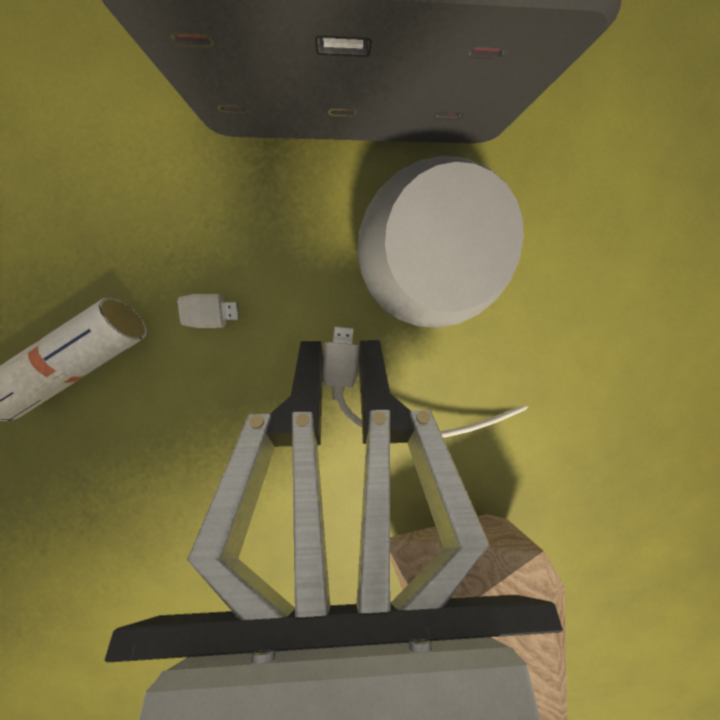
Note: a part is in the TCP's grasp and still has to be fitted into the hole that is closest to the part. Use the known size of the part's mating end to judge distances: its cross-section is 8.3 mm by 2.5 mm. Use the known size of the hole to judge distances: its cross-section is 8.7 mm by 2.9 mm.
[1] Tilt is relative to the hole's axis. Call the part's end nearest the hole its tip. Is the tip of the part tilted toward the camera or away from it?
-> away

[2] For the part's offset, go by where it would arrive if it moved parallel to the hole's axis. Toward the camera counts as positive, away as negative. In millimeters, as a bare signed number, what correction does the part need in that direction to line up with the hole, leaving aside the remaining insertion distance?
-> 9.6

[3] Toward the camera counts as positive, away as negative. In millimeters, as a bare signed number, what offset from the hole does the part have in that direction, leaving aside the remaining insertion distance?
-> -9.6

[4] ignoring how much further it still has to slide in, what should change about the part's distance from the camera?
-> make it closer

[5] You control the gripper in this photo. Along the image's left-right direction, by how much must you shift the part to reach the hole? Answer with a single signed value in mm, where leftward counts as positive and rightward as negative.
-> -0.7 mm

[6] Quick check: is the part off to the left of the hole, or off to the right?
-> It's off to the left.

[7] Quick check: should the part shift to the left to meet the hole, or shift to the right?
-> It should shift to the right.

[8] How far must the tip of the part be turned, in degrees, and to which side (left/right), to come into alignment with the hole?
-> 6 degrees, left

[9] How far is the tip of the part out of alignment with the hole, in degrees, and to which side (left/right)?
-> 6 degrees, right

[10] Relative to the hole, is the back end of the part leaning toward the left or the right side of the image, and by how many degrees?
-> Toward the left side, 6 degrees
